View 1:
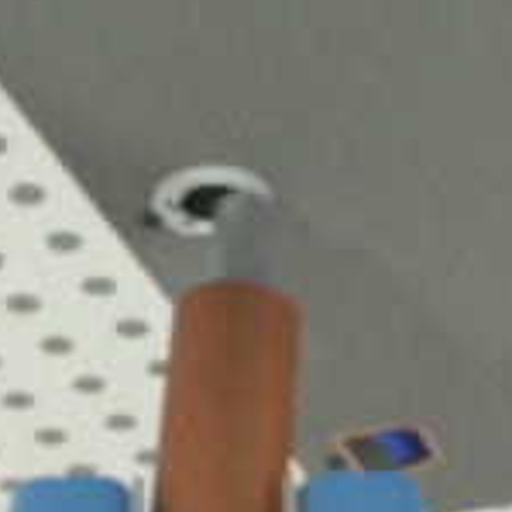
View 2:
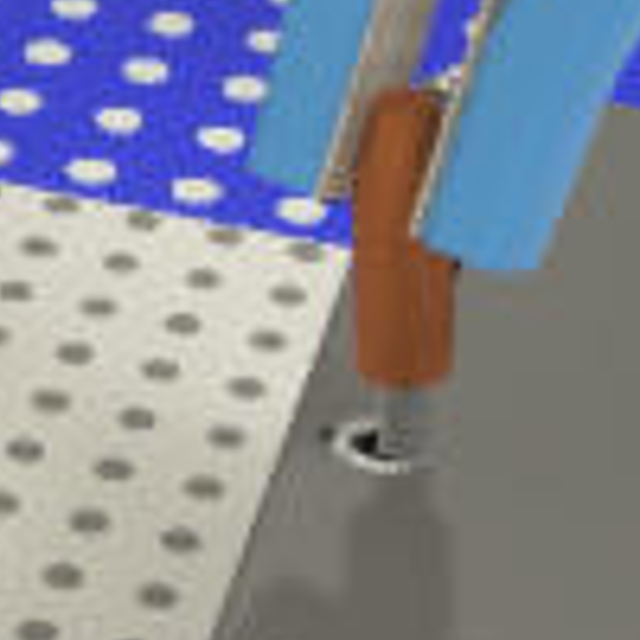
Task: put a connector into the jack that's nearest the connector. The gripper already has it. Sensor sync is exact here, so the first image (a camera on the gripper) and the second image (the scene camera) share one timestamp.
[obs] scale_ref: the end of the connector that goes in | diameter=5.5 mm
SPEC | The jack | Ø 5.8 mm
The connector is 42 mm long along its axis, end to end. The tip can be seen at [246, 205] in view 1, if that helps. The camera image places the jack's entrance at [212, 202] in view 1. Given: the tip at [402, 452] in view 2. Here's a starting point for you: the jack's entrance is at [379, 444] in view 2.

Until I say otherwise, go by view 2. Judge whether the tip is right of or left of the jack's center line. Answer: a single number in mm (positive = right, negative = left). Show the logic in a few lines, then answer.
Tip at [402, 452], jack at [379, 444]
Gap along the axis ≈ 0.3 mm
Pushed straight in, it lands at [402, 455]
Its miss has a component of 23.9 px right
Scale that way ≈ 9.34 px/mm
Offset = 23.9 / 9.34 = 2.6 mm
Answer: 2.6

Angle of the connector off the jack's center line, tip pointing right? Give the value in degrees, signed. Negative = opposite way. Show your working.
Tip at [402, 452]
30 mm back along its center line: [403, 205]
If it were straight, that would be at [428, 214]
The difference has a component of 25.4 px left
At about 9.67 px/mm, that's 25.4 / 9.67 = 2.6 mm
Its back end leans asin(2.6 / 30) = 5° that way, so its tip points right
Answer: 5

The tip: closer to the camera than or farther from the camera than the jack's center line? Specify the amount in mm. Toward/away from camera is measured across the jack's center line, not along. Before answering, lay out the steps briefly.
View 2: tip at [402, 452], jack at [379, 444]
View 1: tip at [246, 205], jack at [212, 202]
Let g be the gap along the axis, d the offset away from view 2's camera, and s the offset to the right in view 2
s ≈ 2.6 mm
In view 2 it looks -0.5 mm out along the axis: 0.82 g + 0.57 d = -0.5
In view 1 it looks 0.3 mm out along the axis: 0.82 g - 0.51 d - 0.28 s = 0.3
Solving: g = 0.4 mm, d = -1.4 mm
Answer: Closer, 1.4 mm

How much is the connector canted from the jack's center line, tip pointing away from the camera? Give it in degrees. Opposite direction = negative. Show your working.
If it were straight, the connector would be seen about 55° from end-on
It's seen about 58° from end-on
Its back end leans 58 - 55 = 3° farther from the camera, so its tip points closer to the camera
Answer: -3
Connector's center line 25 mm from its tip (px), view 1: [221, 472]
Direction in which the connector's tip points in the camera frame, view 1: [0.09, -0.72, 0.68]
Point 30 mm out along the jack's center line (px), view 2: [404, 208]
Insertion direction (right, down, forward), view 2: [-0.04, 0.88, 0.47]
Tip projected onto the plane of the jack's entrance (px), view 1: [246, 201]
